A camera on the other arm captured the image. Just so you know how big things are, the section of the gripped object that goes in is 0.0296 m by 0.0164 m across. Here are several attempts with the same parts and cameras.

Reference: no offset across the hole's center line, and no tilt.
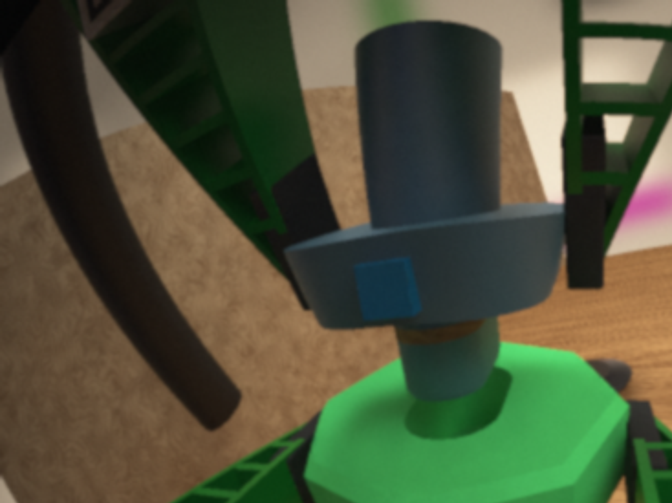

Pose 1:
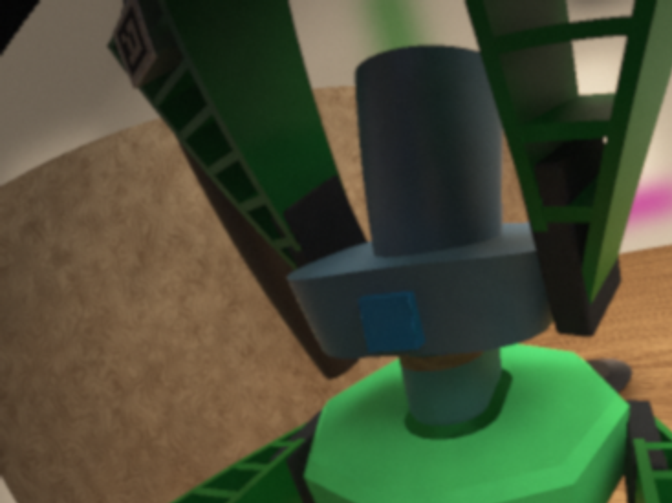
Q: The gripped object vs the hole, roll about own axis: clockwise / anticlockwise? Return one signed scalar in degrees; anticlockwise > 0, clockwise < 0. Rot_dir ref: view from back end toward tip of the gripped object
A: 0
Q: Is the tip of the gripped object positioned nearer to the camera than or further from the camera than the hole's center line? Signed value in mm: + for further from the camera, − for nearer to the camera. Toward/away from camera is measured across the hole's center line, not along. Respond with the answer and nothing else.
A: -0.8
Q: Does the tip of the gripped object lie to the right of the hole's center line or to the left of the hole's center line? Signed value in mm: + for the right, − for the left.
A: -0.2
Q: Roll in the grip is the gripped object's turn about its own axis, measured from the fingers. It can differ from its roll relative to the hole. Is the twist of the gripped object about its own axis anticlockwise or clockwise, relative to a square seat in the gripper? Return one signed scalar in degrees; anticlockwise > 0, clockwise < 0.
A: 21

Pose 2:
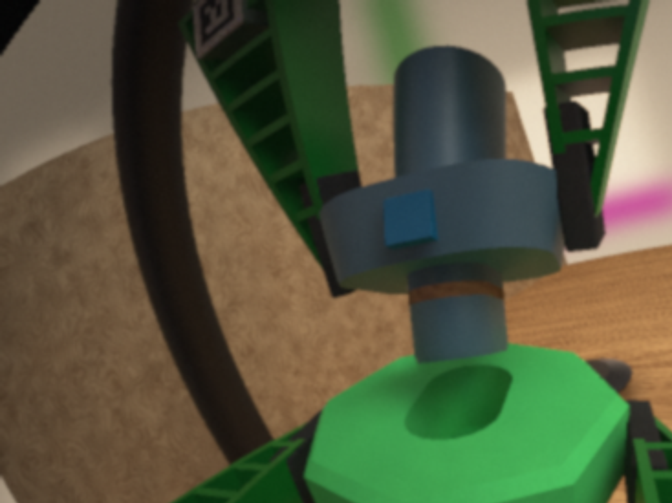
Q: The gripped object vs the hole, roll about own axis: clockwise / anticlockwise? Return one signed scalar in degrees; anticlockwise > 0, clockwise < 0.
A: 1
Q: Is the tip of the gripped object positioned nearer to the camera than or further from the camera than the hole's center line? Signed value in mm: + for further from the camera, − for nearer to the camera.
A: 2.3
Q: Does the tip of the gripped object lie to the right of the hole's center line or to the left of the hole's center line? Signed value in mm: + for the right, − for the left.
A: 2.2
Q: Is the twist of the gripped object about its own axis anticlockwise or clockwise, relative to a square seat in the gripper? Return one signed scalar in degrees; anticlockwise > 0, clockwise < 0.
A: 9

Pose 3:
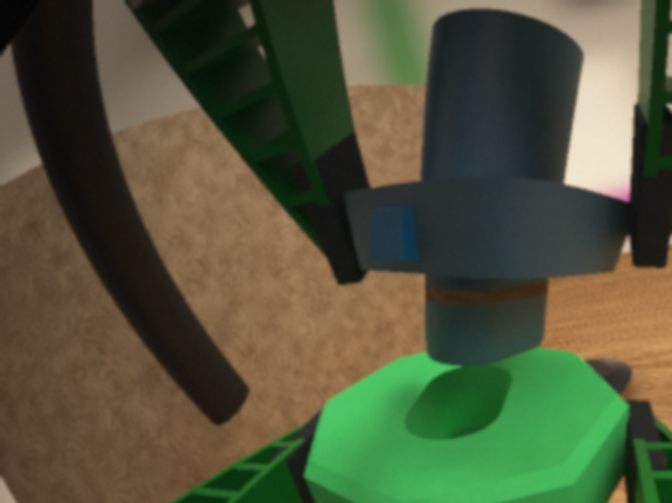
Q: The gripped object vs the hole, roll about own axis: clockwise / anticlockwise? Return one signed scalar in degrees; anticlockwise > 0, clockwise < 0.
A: -26
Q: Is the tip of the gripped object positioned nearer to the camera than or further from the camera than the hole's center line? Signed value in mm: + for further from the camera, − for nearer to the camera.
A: 0.9
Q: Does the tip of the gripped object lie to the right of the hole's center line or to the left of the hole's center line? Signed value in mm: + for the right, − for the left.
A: 7.1
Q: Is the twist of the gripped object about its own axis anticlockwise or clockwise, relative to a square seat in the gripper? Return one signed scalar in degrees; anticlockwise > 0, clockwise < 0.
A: -26

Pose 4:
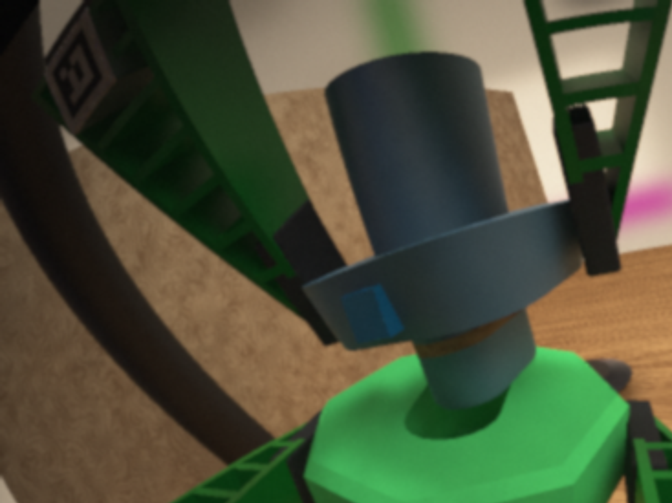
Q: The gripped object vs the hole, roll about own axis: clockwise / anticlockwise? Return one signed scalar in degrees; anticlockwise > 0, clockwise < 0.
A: -17
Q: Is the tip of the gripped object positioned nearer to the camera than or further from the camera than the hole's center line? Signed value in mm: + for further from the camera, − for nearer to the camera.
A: 0.6
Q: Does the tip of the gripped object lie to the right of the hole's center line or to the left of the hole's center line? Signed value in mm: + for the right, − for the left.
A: 6.6
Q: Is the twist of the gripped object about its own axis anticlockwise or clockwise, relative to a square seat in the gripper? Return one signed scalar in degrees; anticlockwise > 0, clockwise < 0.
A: -17

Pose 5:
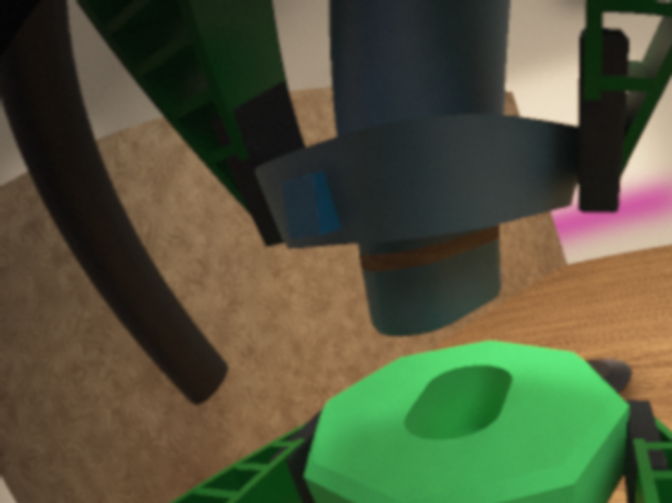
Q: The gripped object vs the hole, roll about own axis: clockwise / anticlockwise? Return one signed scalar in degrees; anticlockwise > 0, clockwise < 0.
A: -21
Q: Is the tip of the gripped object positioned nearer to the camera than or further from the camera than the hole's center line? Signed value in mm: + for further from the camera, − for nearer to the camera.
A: -4.1
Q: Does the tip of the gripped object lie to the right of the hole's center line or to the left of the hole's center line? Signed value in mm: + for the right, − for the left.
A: -1.4
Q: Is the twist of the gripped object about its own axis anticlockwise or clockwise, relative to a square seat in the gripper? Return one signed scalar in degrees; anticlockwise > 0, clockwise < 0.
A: -21

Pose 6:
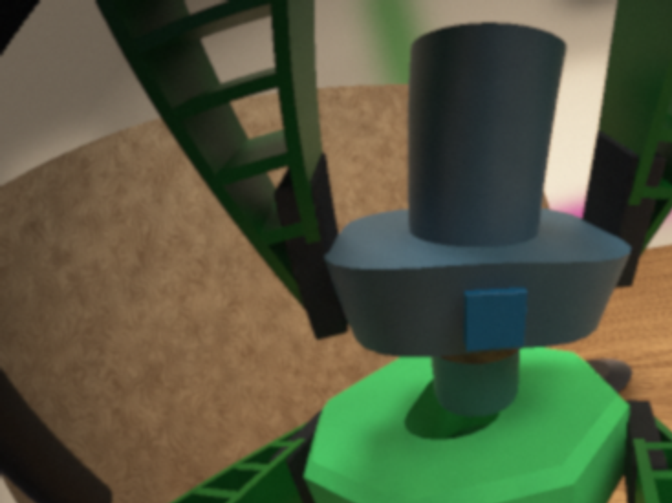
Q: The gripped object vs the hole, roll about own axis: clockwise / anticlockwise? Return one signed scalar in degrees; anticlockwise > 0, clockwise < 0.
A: 22
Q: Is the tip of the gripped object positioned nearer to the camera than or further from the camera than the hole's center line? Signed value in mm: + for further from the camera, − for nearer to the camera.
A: -1.1
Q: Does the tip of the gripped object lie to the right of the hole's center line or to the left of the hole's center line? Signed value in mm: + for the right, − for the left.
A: 2.9
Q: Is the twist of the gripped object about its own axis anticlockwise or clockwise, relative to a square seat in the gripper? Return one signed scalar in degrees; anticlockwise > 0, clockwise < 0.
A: -3

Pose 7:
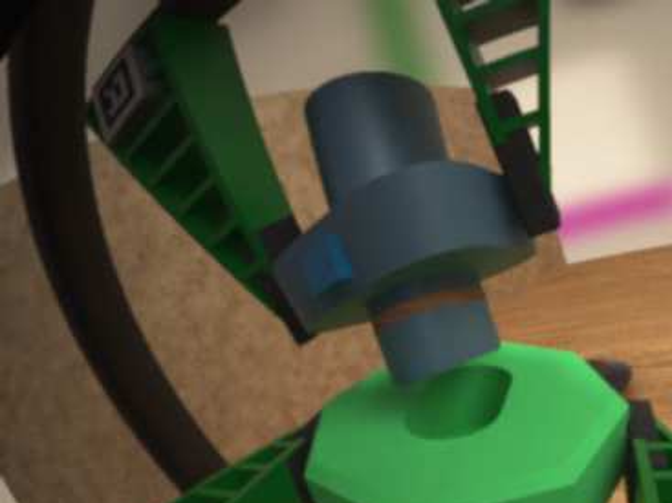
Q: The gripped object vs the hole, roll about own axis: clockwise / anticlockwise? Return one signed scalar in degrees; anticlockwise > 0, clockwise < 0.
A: -14
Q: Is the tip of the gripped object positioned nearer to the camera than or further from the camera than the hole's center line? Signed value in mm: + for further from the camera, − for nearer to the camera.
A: -0.2
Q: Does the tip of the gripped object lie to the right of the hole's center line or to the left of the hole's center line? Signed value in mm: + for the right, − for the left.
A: -0.9
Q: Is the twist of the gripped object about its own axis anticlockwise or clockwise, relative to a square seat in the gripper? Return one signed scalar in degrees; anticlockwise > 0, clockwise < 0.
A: -14
